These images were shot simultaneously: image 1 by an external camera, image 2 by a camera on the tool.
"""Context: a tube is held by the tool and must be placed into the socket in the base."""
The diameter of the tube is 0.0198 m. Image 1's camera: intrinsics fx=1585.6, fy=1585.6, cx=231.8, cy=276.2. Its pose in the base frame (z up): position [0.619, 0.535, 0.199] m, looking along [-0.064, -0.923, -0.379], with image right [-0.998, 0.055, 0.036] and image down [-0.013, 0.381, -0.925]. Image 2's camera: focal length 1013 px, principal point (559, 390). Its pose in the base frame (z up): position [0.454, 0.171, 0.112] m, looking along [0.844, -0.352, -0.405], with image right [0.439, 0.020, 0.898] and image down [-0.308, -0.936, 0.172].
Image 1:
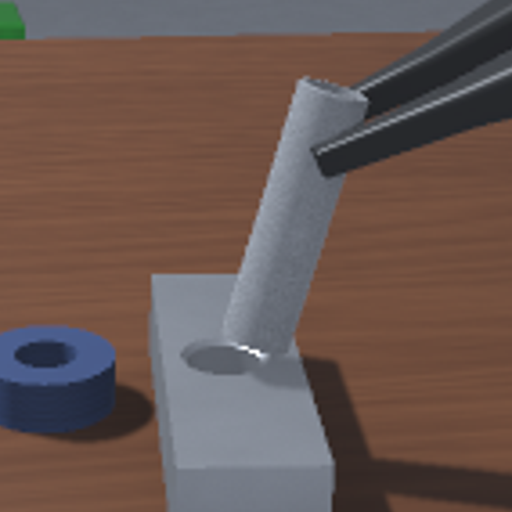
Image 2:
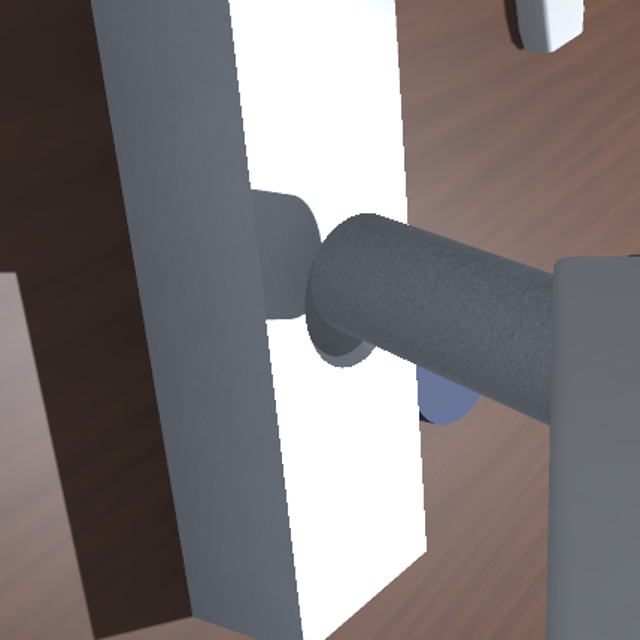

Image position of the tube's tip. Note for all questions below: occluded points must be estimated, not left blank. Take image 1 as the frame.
(255, 340)

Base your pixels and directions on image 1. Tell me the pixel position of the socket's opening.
(224, 355)

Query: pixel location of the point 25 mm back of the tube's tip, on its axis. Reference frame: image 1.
(281, 258)

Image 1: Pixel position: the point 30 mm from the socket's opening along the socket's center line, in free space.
(228, 259)

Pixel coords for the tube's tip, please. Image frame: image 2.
(361, 273)

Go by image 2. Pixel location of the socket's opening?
(352, 296)

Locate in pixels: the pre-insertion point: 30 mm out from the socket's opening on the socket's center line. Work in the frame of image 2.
(502, 321)

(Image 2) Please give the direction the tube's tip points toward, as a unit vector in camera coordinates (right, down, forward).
[-0.75, -0.32, 0.57]

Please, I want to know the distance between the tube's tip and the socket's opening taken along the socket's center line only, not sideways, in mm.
8

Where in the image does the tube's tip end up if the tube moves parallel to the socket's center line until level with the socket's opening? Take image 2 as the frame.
(320, 266)

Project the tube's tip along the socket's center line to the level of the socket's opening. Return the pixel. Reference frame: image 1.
(254, 366)

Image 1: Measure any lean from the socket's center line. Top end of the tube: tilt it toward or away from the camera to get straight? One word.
toward

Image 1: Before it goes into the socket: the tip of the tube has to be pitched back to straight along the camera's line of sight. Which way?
Away from the lens

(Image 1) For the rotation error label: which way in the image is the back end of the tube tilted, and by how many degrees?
Right, 14°

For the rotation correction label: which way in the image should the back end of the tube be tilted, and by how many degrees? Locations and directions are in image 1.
Left, 14°

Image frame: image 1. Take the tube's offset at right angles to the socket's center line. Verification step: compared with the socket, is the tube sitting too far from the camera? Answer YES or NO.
NO

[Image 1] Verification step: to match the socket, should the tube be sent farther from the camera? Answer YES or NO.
YES

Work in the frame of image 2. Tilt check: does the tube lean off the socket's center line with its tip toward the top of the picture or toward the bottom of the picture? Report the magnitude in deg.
9° up

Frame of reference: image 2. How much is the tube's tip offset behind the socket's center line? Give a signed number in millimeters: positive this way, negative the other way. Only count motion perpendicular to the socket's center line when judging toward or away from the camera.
-10

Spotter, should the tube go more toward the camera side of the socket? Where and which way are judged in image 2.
No
